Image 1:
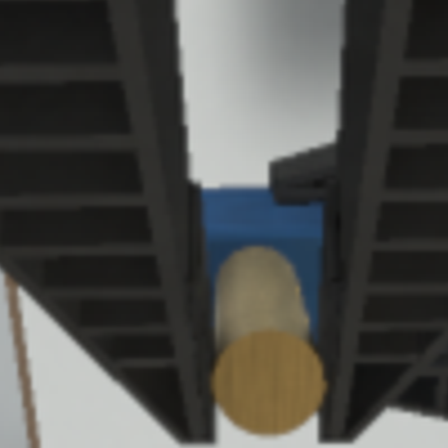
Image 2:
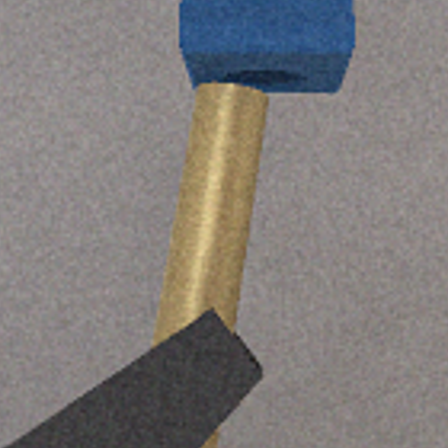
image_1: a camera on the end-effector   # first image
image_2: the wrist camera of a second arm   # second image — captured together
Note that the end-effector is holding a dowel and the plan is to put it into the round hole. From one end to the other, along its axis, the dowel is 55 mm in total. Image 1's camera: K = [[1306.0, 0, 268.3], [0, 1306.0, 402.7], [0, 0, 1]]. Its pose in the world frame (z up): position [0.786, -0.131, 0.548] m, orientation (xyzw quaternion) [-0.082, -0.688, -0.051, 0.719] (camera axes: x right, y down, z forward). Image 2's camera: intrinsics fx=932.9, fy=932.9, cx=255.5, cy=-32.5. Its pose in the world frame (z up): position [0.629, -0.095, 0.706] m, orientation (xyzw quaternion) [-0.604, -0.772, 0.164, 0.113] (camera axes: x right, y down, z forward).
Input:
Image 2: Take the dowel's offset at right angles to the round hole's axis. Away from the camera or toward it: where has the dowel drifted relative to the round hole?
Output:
Toward it

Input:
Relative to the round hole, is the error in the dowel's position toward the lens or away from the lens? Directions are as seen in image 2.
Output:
Toward the lens

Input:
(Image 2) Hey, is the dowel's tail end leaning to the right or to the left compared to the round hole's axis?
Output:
Left

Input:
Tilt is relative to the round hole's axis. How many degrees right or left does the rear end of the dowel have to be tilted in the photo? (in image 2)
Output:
8.1° right.

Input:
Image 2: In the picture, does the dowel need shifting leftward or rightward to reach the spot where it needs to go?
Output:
It needs shifting rightward.

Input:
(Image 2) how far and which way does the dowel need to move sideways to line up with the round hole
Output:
5.2 mm right

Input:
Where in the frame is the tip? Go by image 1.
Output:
(256, 287)

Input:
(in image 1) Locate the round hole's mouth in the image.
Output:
(249, 314)

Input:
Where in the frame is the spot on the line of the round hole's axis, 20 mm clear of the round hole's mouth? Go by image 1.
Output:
(248, 364)

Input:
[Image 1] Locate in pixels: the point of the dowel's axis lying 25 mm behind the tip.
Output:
(261, 324)

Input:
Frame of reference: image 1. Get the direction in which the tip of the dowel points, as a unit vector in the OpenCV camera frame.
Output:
[-0.03, -0.28, 0.96]

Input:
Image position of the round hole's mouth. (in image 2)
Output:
(264, 80)

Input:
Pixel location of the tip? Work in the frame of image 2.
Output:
(233, 93)

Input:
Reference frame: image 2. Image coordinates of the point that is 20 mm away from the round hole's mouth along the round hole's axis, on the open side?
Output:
(263, 201)

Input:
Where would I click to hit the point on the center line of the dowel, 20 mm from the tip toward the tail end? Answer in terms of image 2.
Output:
(213, 214)

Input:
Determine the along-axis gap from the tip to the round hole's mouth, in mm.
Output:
2.5

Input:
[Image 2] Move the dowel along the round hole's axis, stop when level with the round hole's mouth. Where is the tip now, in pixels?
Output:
(233, 78)

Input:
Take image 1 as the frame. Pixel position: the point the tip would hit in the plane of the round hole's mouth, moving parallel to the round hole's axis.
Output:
(256, 281)
